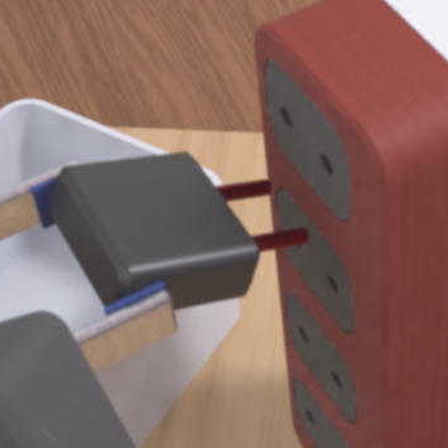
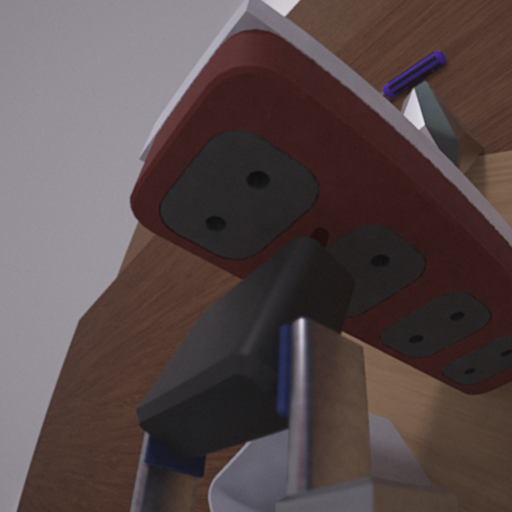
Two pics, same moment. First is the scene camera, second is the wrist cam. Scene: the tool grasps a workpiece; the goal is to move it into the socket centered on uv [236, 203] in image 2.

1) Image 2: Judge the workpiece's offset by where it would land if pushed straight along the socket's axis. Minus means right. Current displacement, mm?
-16.1 mm

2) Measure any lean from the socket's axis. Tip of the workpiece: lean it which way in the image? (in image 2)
Left

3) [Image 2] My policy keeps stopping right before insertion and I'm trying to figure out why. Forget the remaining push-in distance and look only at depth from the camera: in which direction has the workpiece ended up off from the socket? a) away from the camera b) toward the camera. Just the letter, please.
a

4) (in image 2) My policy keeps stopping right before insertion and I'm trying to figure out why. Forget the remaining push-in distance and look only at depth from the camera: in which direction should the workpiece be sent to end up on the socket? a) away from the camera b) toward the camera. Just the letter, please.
b

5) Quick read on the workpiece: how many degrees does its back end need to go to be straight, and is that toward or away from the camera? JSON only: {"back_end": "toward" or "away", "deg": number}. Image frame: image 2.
{"back_end": "away", "deg": 12}

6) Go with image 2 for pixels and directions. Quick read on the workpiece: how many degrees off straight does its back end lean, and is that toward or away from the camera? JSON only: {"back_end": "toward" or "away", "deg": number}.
{"back_end": "toward", "deg": 12}
